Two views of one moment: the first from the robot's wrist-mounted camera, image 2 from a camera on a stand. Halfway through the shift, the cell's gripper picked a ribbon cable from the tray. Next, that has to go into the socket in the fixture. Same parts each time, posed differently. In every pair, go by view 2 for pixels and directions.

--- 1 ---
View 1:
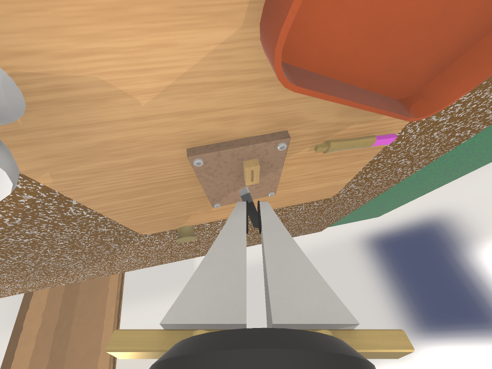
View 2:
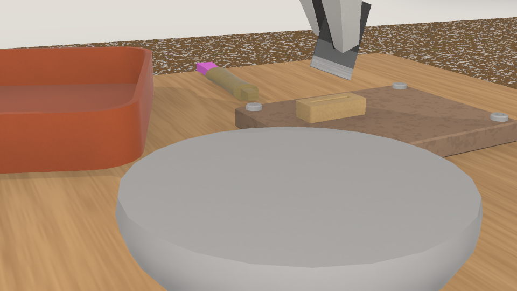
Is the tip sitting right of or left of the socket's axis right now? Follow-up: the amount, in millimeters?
Left, 0.8 mm
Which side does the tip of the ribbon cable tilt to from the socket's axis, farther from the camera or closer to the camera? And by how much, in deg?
Closer, 24°
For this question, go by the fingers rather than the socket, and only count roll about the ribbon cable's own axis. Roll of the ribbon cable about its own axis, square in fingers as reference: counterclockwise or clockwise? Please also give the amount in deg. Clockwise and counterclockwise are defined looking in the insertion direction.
Clockwise, 22°
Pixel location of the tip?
(330, 73)
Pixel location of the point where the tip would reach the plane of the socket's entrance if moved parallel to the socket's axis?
(328, 108)

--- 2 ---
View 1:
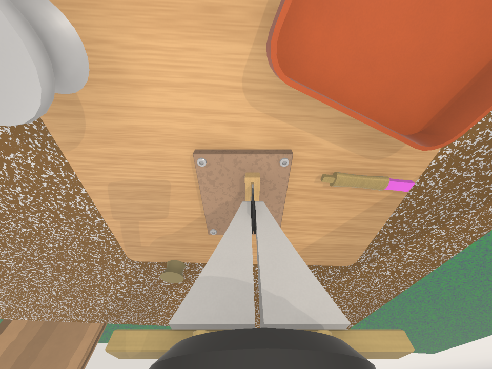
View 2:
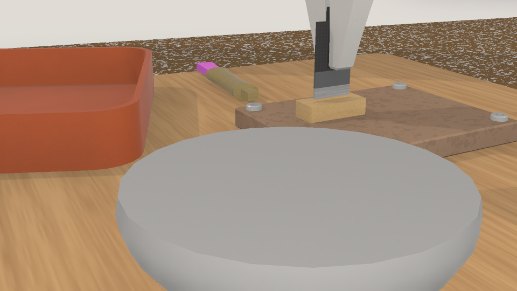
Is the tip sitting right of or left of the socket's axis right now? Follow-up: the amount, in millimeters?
0.0 mm
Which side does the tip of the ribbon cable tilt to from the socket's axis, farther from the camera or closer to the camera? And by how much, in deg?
0°
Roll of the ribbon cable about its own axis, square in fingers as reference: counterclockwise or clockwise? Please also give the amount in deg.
0°
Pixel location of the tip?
(331, 96)
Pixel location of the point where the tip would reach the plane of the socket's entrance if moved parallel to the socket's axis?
(331, 99)

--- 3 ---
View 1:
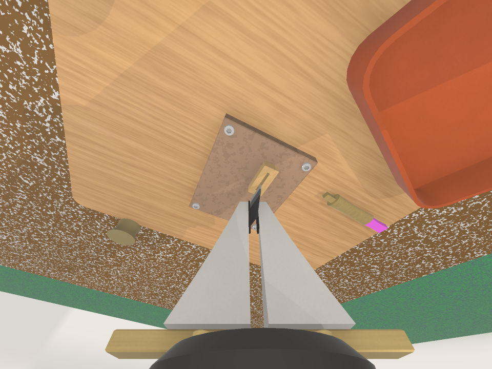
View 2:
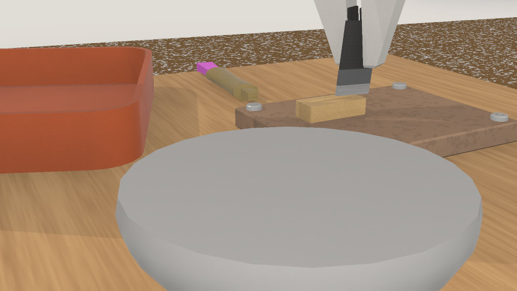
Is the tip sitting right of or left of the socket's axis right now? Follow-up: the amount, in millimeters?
Right, 7.7 mm
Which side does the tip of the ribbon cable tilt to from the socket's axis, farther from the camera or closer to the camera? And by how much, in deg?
0°
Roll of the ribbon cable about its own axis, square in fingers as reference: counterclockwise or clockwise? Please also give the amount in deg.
Clockwise, 23°
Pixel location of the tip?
(352, 94)
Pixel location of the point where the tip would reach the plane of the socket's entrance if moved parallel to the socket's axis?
(351, 96)

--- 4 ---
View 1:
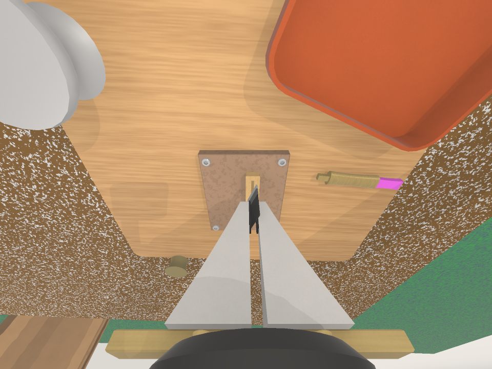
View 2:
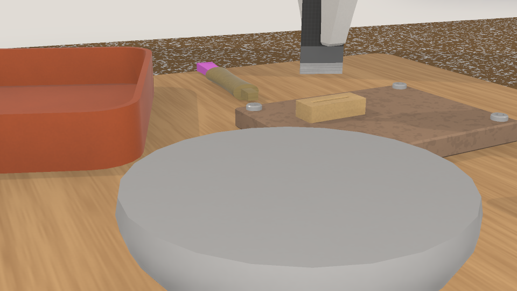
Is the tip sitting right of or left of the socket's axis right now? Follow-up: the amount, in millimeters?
Left, 4.2 mm
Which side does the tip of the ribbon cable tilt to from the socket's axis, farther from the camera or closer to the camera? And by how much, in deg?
Closer, 1°
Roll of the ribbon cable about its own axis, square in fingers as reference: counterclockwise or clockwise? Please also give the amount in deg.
Clockwise, 22°
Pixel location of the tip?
(320, 73)
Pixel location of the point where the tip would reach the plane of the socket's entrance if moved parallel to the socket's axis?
(319, 101)
